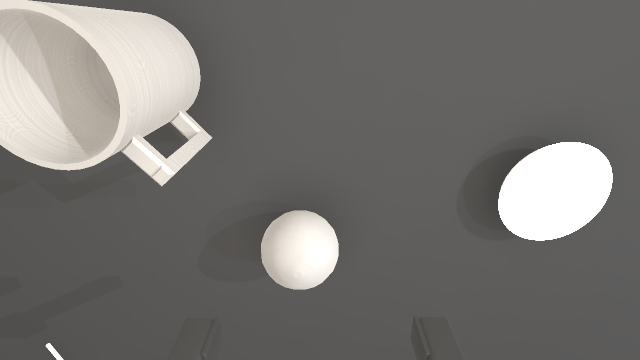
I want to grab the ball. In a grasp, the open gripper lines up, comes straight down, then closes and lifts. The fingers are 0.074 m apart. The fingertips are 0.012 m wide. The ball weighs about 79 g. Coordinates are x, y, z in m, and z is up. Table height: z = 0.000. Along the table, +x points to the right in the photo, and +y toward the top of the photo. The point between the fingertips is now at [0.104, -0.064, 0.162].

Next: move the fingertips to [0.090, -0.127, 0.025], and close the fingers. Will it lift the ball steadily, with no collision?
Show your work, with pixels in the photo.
Open fingertips: [258, 250] and [346, 249]
Their height above the table: 0.025 m
Way in: clear.
The fingers overlap it by 0.038 m from their tips.
Width at the pads: 0.062 m
Once gripped, the pads press on it head-on.
Weight: about 79 g
Center of mass: [300, 249], 0.005 m horizontally from the middle of where it's gripped
The pads can hold that.
Answer: Yes

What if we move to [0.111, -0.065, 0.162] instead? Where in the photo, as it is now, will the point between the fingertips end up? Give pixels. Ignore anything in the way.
[335, 329]

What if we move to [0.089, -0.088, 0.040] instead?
[299, 219]

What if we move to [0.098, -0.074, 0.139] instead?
[305, 302]

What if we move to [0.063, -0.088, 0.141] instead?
[230, 326]

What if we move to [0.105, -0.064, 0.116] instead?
[320, 254]

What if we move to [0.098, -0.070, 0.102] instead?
[307, 247]

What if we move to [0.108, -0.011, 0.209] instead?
[334, 318]
